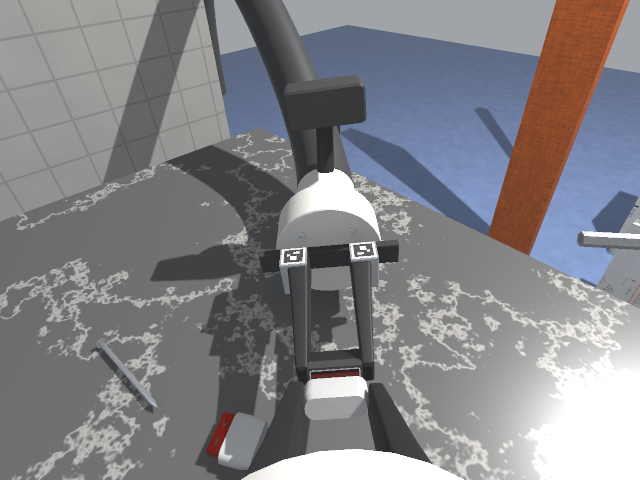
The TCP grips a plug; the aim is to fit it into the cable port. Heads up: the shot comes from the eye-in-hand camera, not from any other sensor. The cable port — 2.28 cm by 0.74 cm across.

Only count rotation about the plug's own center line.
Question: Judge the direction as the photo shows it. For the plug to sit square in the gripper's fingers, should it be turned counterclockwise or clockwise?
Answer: Clockwise
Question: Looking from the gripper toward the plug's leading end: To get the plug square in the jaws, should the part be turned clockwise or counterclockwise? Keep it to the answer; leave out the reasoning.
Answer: Clockwise
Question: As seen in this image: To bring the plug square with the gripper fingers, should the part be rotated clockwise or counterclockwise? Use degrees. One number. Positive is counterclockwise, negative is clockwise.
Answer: -6.1
